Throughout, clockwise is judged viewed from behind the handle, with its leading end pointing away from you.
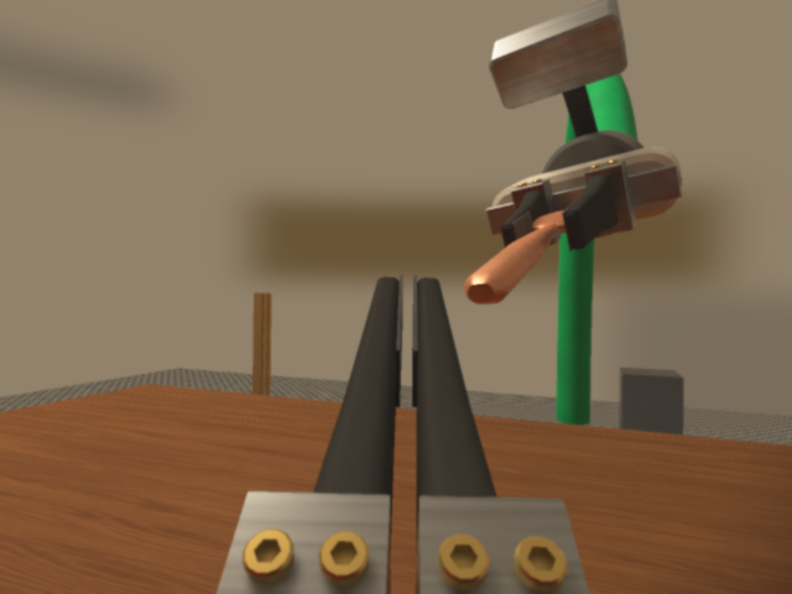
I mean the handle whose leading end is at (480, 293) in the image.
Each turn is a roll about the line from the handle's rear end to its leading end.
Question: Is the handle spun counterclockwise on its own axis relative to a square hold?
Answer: yes
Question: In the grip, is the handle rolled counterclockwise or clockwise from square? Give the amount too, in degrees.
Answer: counterclockwise, 3°
